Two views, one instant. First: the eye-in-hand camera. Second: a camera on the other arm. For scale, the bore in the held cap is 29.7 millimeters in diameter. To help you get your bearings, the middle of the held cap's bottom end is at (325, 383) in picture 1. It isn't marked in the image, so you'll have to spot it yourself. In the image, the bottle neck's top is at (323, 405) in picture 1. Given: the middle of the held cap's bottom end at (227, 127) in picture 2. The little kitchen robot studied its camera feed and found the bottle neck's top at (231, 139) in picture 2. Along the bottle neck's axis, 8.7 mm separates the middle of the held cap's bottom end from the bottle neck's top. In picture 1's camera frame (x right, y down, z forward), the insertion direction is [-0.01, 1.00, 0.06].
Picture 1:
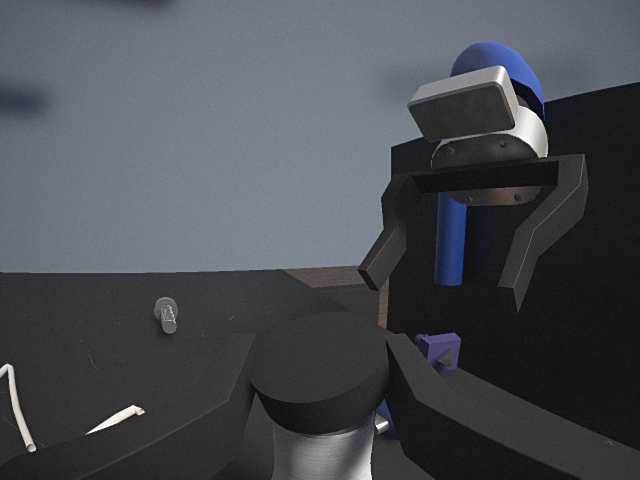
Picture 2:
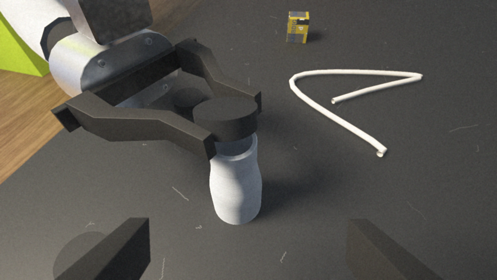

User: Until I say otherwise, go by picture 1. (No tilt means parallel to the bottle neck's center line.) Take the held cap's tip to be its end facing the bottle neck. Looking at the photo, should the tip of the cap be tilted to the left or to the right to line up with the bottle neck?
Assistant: To the left.
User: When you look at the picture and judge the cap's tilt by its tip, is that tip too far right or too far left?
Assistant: The tip is too far right.
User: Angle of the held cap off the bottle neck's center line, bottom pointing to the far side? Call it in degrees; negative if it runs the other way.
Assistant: +14.7
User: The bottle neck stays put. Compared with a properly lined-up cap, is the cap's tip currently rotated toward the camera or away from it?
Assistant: The tip is rotated 14.7° away from the camera.
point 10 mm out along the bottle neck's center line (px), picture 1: (324, 374)
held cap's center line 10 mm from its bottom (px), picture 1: (316, 355)
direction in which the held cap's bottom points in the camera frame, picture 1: [0.22, 0.93, 0.30]
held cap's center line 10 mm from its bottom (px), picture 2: (225, 110)
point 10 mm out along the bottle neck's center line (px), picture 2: (230, 127)
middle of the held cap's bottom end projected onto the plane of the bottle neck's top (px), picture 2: (228, 138)
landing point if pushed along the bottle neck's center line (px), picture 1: (324, 409)
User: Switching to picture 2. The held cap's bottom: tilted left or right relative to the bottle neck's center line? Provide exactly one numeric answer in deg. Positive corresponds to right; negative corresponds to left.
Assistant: +0.2
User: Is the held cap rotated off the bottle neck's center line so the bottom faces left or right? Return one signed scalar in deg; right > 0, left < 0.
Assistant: +0.2
